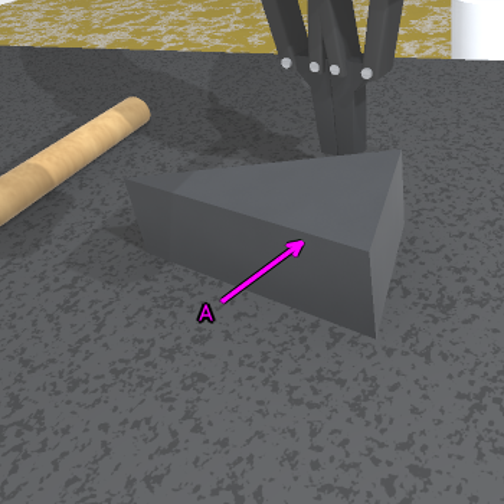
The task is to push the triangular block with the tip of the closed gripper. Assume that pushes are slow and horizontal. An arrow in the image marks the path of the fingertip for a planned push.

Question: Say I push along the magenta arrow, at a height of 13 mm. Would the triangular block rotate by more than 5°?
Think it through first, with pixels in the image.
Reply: The push goes from [222, 300] to [300, 243].
In the image, it goes mostly right.
The center of mass is at [300, 228]. Projected to the push's height, it's at [301, 241].
The push's line passes through the center of mass.
Pushing right, through the center of mass, slides it with almost no turn.
Answer: No.
